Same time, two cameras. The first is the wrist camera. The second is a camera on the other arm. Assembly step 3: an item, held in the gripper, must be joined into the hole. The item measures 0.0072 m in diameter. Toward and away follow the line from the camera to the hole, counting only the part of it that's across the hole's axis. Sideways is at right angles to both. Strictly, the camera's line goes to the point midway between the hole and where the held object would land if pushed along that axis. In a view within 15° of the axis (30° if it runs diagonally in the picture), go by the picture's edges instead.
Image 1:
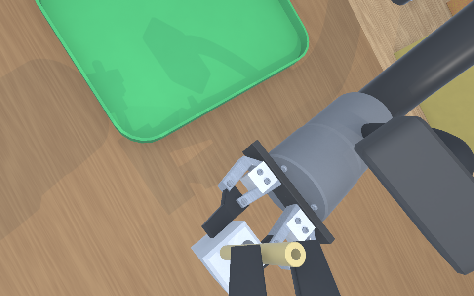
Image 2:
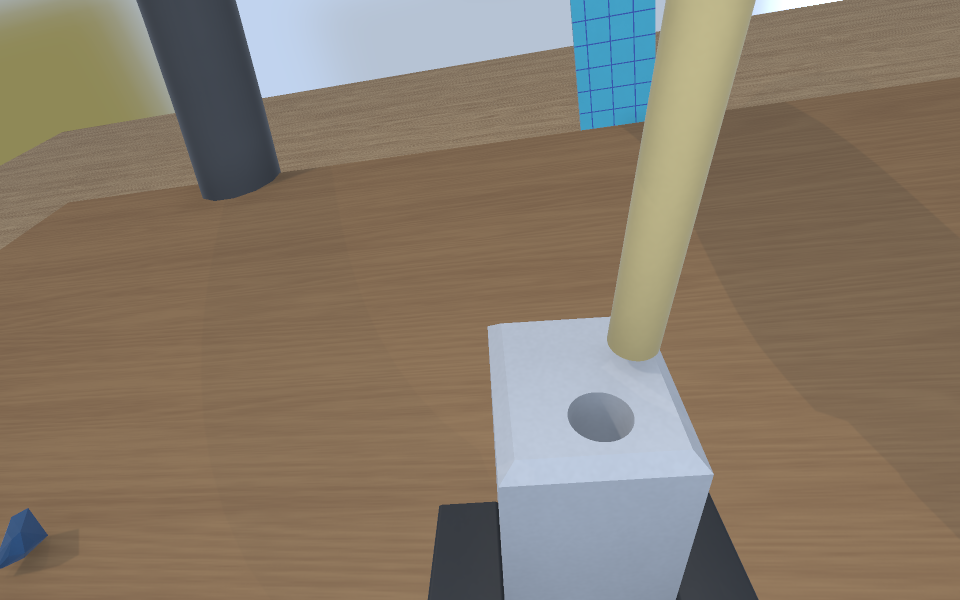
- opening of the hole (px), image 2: [600, 416]
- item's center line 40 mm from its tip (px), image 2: [701, 36]
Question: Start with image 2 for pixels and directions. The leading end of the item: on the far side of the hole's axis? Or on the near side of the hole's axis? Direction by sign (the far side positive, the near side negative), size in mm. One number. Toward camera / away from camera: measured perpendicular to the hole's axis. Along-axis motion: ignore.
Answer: 12.1
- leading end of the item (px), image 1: [226, 252]
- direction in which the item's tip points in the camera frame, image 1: [-0.34, 0.32, 0.88]
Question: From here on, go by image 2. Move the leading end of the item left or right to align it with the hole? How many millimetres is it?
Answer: left, 3.0 mm
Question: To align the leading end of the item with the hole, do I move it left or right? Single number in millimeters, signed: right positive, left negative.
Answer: -3.0
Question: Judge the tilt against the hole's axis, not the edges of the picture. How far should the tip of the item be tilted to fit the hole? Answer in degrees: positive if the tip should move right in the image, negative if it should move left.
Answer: +3°
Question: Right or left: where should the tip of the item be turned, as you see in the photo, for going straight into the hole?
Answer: right
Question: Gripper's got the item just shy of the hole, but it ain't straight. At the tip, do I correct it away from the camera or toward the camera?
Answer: Toward
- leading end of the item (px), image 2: [633, 341]
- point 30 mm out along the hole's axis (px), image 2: [623, 196]
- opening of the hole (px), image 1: [247, 248]
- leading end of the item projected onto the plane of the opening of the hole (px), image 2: [631, 355]
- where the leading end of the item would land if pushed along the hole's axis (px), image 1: [225, 252]
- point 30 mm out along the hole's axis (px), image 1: [267, 254]
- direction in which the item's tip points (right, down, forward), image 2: [0.04, 0.72, 0.69]
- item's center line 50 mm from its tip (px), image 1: [268, 253]
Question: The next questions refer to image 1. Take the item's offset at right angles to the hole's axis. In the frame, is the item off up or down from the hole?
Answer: down
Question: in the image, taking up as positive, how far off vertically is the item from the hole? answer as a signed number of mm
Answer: -6.0 mm
